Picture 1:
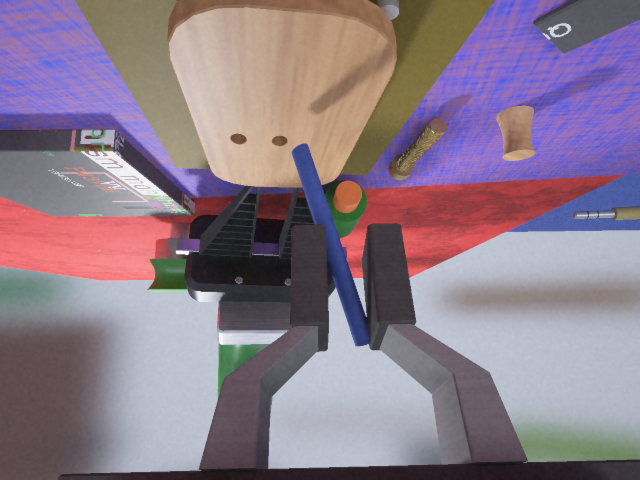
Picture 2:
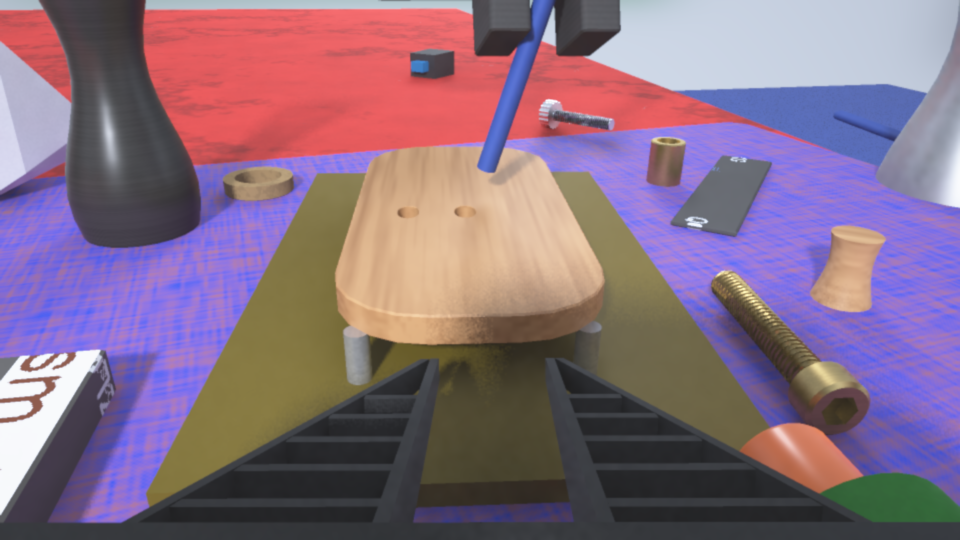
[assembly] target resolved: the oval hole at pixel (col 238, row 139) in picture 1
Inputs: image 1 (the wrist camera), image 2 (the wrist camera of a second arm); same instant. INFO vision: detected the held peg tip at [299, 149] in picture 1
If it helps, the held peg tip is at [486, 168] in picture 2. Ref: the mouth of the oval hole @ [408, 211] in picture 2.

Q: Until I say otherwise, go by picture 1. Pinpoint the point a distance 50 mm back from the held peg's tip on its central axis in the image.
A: [347, 293]

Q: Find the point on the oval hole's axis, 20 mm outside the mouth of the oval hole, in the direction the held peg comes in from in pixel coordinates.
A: [237, 193]

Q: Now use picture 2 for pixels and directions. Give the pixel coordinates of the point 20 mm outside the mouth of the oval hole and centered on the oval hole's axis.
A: [405, 135]

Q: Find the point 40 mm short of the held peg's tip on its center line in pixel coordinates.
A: [537, 19]

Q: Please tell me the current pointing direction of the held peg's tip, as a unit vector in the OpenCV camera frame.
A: [-0.32, 0.87, 0.38]

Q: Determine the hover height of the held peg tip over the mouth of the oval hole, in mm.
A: 7.9 mm

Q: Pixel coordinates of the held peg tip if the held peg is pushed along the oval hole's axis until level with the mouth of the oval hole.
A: [485, 196]

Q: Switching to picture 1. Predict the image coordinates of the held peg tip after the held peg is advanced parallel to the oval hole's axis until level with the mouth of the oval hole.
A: [299, 127]

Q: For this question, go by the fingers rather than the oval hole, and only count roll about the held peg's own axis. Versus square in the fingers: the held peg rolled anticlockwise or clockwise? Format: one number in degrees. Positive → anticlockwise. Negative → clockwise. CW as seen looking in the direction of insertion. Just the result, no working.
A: -21

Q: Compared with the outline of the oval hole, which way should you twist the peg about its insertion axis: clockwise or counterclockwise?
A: Twist it counterclockwise.

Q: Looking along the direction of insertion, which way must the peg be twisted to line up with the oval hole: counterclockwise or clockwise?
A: counterclockwise

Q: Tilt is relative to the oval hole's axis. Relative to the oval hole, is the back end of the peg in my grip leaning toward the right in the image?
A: Yes

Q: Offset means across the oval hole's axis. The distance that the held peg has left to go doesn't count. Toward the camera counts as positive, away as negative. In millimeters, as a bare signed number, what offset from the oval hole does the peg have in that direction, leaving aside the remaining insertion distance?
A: 12.0

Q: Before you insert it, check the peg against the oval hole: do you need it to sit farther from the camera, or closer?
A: Farther

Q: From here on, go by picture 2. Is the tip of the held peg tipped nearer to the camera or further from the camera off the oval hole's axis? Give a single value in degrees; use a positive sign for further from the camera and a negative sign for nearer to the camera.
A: -1
